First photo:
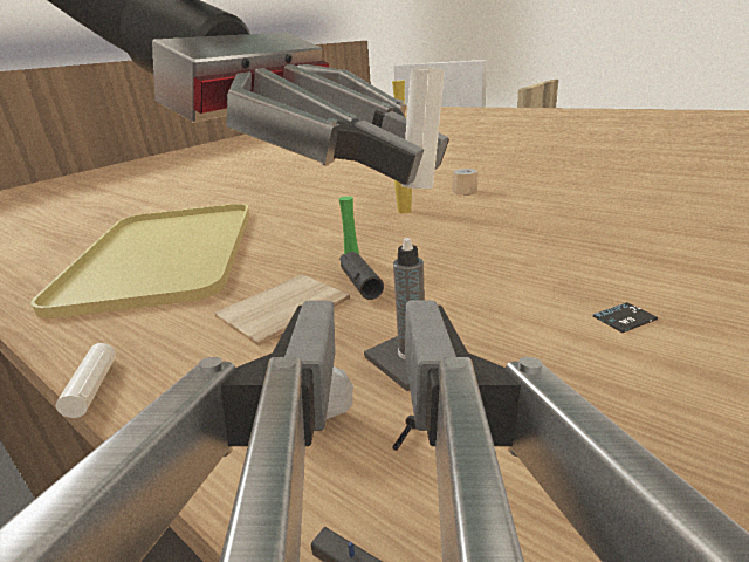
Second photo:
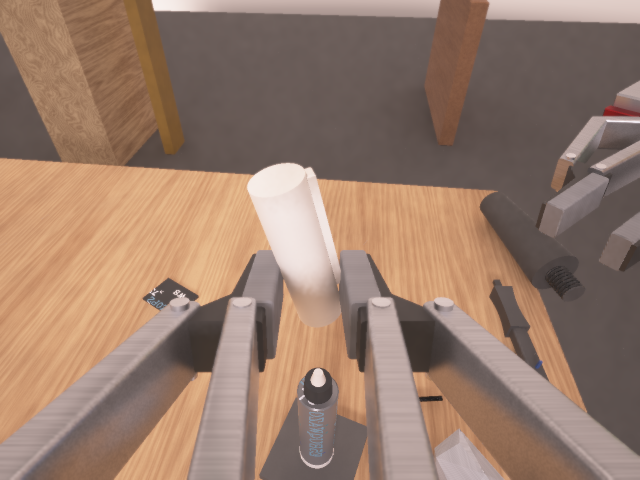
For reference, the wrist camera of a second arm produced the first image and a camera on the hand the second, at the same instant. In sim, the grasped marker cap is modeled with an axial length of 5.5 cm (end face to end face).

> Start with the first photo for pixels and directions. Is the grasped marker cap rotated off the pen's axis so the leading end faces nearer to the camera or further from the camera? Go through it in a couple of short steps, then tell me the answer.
If it were straight, the grasped marker cap would be seen about 74° from end-on
It's seen about 86° from end-on
Its upper end leans 86 - 74 = 12° further from the camera, so its leading end points nearer to the camera
So: nearer
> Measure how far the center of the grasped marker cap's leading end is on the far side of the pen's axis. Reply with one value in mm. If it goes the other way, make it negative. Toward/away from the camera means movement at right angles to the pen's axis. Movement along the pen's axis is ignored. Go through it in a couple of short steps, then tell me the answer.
The first photo: leading end at (417, 187), pen at (407, 239)
The second photo: leading end at (320, 309), pen at (318, 372)
Let g be the gap along the axis, d the offset away from the first photo's camera, and s the offset to the right in the first photo
s ≈ 6.4 mm
In the first photo it looks 25.9 mm out along the axis: 0.93 g + 0.37 d = 25.9
In the second photo it looks 0.2 mm across the axis (right is positive): -0.86 d - 0.51 s = 0.2
Solving: g = 29.5 mm, d = -4.0 mm
So: -4.0
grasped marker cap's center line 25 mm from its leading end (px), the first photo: (421, 135)
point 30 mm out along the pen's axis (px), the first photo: (404, 184)
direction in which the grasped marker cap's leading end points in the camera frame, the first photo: [-0.06, 0.95, 0.29]
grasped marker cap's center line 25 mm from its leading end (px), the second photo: (303, 258)
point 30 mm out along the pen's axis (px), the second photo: (319, 325)
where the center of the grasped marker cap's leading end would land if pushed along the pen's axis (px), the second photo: (319, 355)
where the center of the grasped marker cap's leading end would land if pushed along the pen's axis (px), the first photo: (419, 241)
